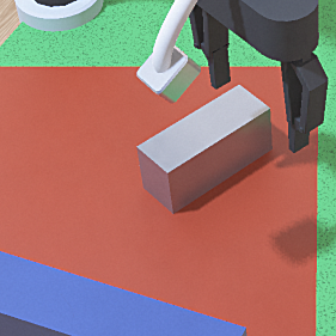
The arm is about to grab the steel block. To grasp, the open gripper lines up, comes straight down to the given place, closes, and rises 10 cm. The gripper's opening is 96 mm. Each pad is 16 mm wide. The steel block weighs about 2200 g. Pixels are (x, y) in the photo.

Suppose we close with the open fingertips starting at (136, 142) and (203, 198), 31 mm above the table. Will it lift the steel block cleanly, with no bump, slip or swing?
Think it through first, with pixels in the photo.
Way in: clear.
The fingers overlap it by 23 mm from their tips.
Width at the pads: 44 mm
Once gripped, the pads press on it head-on.
Weight: about 2200 g
Center of mass: (206, 147), 44 mm horizontally from the middle of where it's gripped
That's more twist than the pads can resist.
Answer: No.
